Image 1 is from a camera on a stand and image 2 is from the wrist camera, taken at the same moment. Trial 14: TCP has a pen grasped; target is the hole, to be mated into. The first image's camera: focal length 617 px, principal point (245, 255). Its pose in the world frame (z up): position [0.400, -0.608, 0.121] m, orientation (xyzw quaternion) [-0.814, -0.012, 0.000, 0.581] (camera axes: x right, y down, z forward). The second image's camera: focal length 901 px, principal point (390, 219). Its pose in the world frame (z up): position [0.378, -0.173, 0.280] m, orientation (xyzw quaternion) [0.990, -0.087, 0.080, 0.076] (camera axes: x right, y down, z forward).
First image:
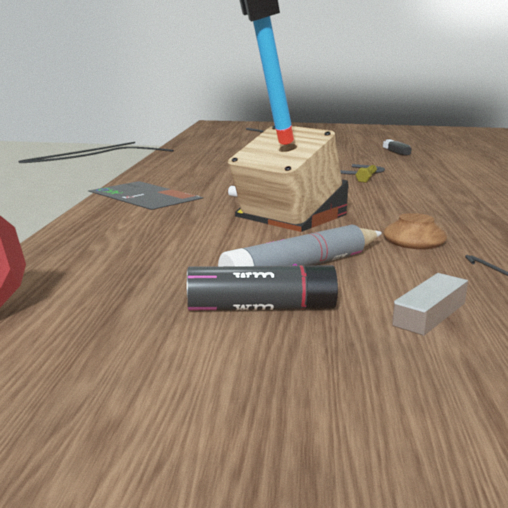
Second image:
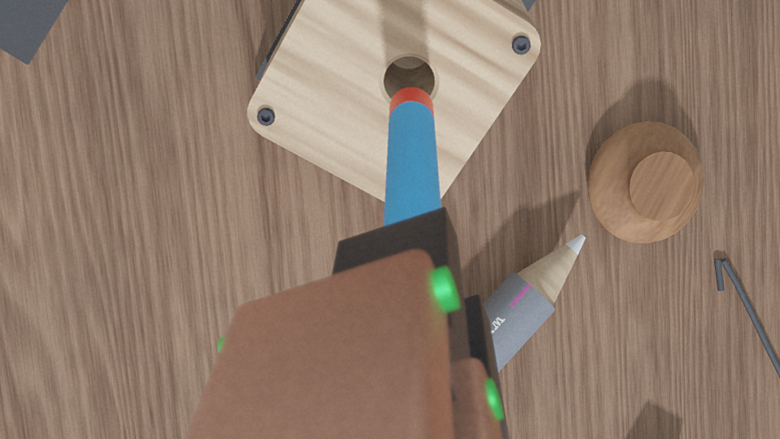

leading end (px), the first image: (286, 141)
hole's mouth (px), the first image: (287, 146)
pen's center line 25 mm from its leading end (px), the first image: (279, 107)
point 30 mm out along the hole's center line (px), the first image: (279, 106)
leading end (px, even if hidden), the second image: (411, 106)
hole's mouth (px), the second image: (409, 82)
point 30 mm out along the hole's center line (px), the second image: (409, 124)
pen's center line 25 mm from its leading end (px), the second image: (411, 144)
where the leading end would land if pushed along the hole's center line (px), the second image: (411, 98)
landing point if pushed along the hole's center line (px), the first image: (288, 149)
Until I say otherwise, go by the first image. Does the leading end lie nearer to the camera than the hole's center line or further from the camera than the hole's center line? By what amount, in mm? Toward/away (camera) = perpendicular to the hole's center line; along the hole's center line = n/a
4.3 mm nearer
